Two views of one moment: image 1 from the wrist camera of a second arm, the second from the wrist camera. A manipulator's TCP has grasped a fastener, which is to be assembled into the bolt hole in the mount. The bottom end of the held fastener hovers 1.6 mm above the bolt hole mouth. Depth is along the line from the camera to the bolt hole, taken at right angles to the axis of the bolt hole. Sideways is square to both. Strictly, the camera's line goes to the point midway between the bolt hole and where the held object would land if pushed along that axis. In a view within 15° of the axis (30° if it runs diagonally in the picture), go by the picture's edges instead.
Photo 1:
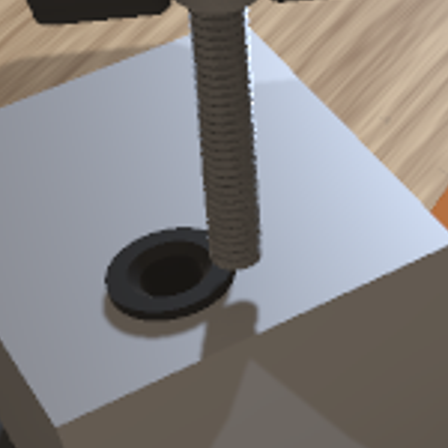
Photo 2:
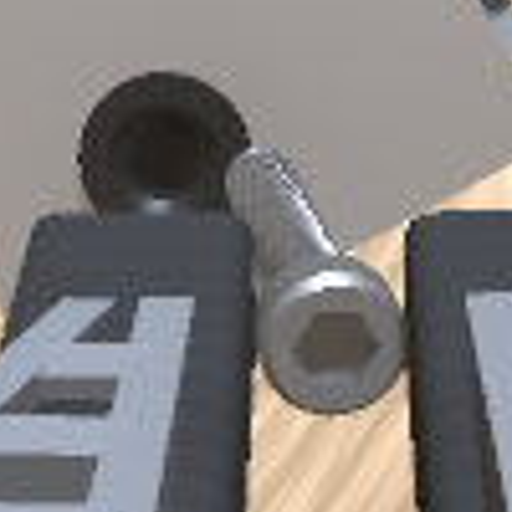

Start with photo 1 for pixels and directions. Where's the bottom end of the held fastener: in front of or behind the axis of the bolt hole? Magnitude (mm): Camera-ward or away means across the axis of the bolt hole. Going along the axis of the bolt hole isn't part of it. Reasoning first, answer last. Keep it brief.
Photo 1: tip at (235, 255), bolt hole at (169, 268)
Photo 2: tip at (260, 181), bolt hole at (164, 161)
Let g be the gap along the axis, d the offset away from photo 1's camera, and s the offset to the right in photo 1
s ≈ 6.2 mm
In photo 1 it looks -0.5 mm out along the axis: 0.78 g + 0.62 d - 0.01 s = -0.5
In photo 2 it looks -1.0 mm out along the axis: 0.27 g - 0.78 d - 0.56 s = -1.0
Solving: g = 1.5 mm, d = -2.6 mm
So: in front, 2.6 mm

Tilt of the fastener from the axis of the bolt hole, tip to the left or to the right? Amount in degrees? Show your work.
Tip at (235, 255)
20 mm back along its center line: (222, 77)
If it were straight, that would be at (186, 79)
The difference has a component of 35.0 px to the right
At about 11.83 px/mm, that's 35.0 / 11.83 = 3.0 mm
Its rear end leans asin(3.0 / 20) = 9° that way, so its tip points to the left
So: left, 9 deg
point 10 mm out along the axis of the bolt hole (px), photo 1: (143, 185)
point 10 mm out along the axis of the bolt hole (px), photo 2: (149, 200)
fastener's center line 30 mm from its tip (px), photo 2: (328, 330)
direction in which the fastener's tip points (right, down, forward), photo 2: [-0.16, -0.17, 0.97]
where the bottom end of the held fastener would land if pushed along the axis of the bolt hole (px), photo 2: (260, 175)
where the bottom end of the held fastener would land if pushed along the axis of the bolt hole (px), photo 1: (239, 267)
